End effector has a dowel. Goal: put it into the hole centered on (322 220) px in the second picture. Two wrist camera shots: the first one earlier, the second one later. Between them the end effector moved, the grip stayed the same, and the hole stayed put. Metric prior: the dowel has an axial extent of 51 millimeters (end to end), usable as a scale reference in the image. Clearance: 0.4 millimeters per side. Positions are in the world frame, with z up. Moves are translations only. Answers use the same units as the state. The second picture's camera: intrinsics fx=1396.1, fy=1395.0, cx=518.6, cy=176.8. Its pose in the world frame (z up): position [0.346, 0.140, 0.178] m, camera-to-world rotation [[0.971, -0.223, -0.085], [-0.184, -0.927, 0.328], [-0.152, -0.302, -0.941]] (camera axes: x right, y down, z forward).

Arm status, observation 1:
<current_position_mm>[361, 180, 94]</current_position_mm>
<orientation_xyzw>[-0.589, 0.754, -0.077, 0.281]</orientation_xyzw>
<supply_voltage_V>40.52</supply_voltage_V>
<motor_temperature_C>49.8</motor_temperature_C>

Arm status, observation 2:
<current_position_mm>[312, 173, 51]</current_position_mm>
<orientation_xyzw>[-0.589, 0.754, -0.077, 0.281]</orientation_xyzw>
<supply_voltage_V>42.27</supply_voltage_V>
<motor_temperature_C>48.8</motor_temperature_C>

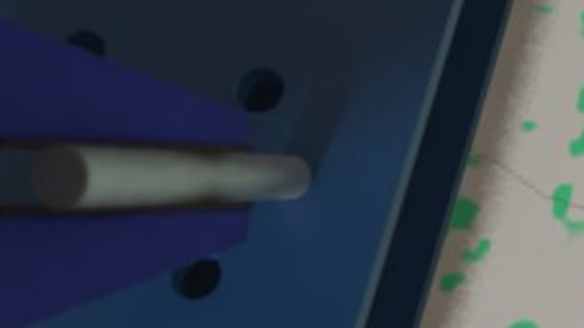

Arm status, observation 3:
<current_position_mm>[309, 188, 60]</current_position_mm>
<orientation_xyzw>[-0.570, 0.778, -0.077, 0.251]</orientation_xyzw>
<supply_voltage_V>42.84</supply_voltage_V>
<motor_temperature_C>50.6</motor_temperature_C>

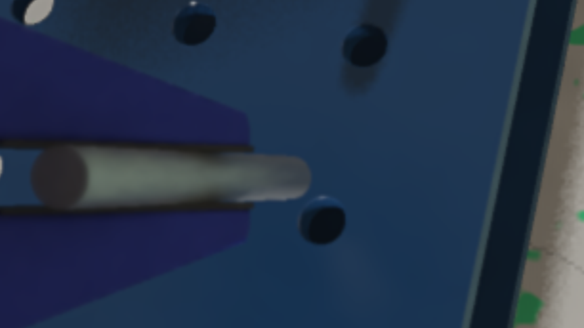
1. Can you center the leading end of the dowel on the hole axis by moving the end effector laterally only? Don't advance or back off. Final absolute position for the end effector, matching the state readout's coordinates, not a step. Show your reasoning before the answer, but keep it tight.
Now at [309, 188, 60]
Move by [0, -2, 0]
x: 309 + 0 = 309
y: 188 - 2 = 186
z: 60 + 0 = 60
So: [309, 186, 60]
